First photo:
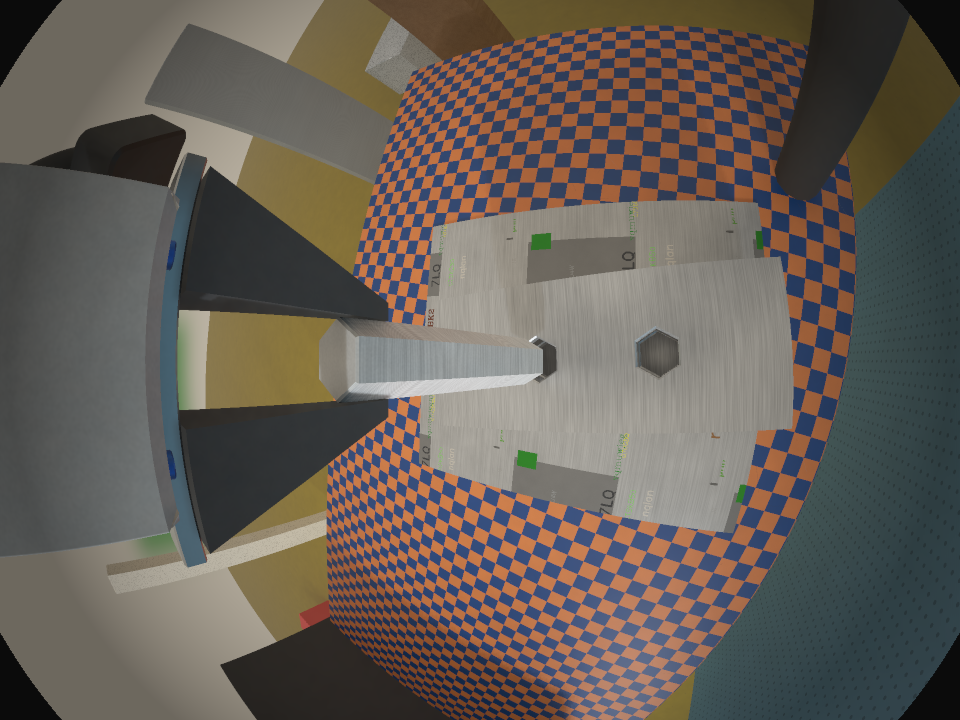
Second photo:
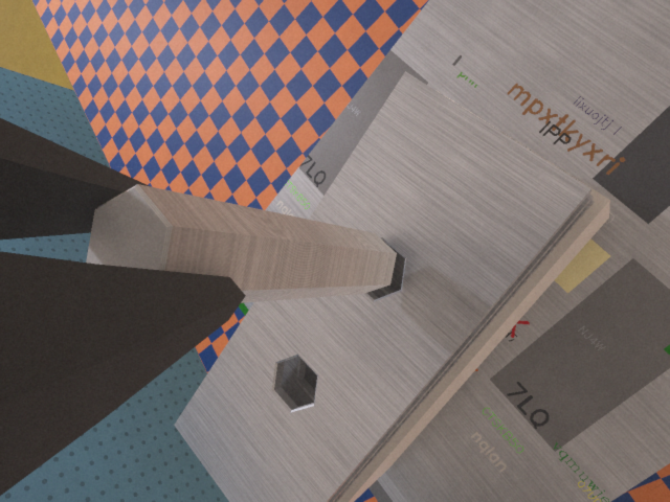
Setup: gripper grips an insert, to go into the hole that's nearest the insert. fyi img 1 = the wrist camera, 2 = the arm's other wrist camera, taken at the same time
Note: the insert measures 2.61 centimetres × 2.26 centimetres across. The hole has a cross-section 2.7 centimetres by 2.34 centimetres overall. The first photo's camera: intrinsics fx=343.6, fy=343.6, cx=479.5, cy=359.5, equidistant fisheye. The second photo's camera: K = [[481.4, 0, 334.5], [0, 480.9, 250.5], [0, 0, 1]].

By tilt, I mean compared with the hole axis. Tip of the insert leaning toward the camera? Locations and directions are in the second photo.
No

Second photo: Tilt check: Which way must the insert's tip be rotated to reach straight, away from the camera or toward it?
The tip must be rotated 2° toward the camera.

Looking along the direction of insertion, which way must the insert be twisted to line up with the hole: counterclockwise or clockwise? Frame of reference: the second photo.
counterclockwise

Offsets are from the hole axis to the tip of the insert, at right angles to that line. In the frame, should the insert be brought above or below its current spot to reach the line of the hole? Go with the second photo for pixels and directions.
Below

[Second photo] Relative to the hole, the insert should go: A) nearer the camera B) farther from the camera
B

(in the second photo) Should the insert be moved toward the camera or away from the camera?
away from the camera

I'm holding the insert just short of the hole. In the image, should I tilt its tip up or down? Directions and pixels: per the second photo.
Up
